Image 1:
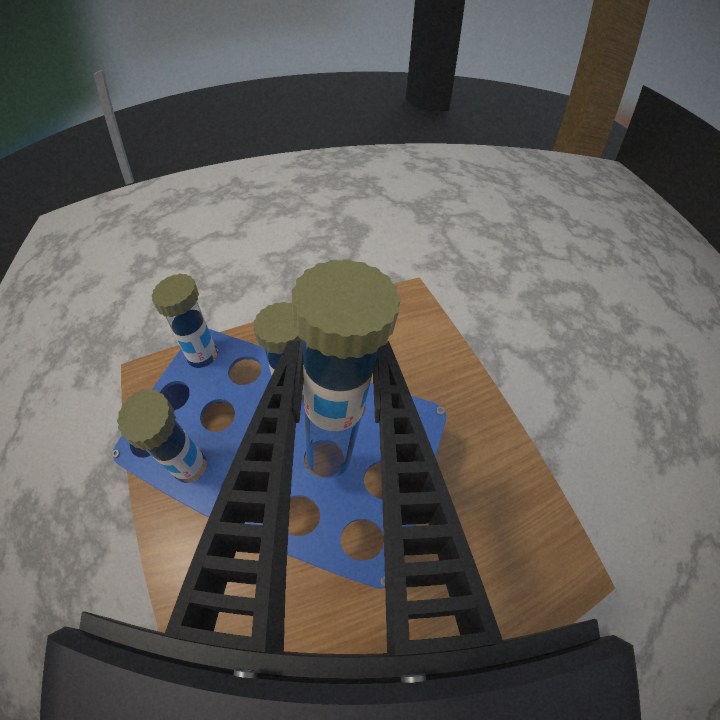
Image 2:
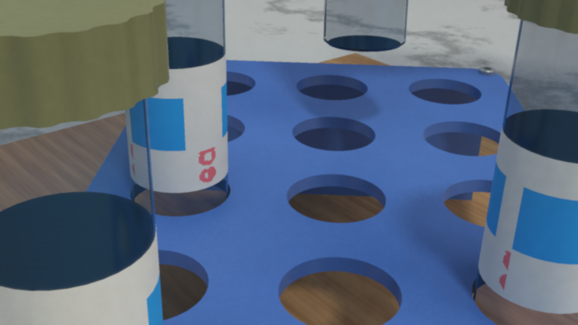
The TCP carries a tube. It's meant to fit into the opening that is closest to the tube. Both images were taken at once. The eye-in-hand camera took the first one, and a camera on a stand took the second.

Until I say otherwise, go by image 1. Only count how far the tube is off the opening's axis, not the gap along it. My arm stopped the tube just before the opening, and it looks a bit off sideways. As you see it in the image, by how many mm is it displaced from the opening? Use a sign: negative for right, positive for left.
-2.6 mm

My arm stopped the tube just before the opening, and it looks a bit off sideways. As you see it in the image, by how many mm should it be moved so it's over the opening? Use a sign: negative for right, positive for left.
+2.6 mm

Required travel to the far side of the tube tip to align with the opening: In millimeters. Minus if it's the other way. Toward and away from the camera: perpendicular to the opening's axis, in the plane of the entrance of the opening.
+10.2

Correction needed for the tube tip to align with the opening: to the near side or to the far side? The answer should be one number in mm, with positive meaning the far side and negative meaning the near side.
+10.2

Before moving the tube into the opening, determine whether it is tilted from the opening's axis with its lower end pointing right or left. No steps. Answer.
Left

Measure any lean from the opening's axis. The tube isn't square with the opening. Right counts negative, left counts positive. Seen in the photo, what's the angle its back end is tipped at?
-4.2°

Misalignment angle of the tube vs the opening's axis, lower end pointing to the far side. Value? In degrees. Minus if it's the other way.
+0.9

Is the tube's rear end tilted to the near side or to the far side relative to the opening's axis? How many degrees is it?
Near side, 0.9°
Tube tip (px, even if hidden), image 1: (328, 457)
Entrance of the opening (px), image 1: (324, 458)
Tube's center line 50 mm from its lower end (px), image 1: (332, 416)
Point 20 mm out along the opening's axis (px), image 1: (322, 445)
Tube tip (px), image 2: (364, 43)
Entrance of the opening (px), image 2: (333, 133)
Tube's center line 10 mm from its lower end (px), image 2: (365, 9)
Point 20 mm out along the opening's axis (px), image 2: (337, 70)
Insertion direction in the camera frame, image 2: [-0.02, 0.89, 0.45]
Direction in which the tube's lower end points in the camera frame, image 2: [-0.01, 0.92, 0.38]
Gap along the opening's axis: 26.2 mm
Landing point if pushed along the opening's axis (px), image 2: (358, 124)
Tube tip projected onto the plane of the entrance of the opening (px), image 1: (330, 473)

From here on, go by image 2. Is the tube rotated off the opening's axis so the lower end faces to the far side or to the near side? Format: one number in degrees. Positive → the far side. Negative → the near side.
-4.0

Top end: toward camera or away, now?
away
